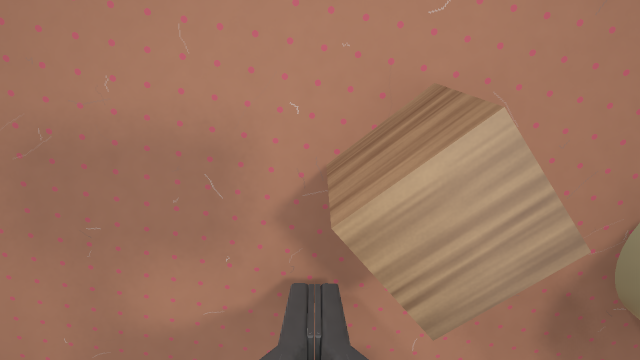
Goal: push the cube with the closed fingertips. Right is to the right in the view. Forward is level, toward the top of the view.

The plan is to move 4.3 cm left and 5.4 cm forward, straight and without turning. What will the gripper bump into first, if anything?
Nothing

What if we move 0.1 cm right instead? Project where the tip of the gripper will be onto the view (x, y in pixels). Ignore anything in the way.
(317, 310)

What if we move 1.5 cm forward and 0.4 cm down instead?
(314, 268)
